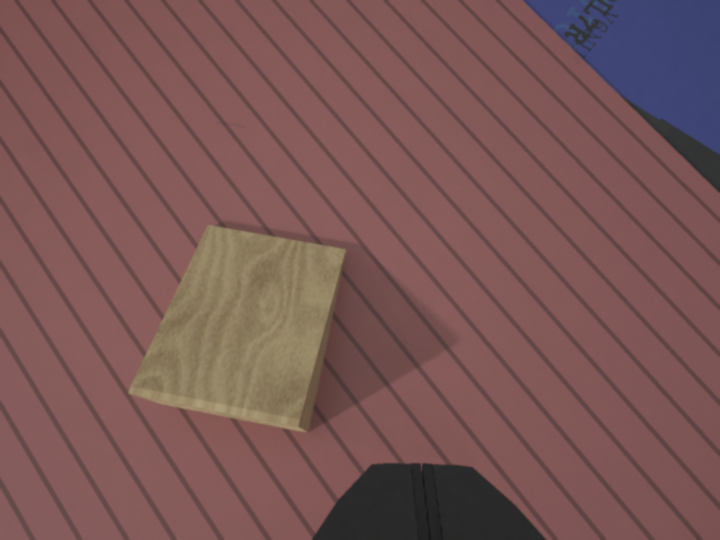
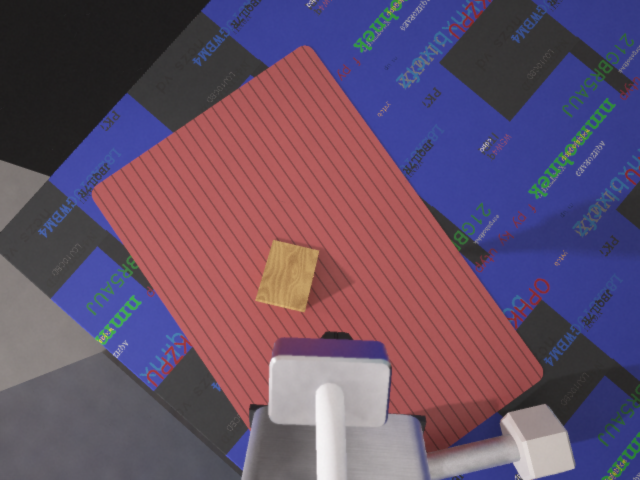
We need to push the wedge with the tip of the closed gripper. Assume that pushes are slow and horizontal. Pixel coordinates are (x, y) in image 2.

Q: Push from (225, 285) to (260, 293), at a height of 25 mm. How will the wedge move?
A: It slides, and turns counterclockwise by about 20° (seen from above).
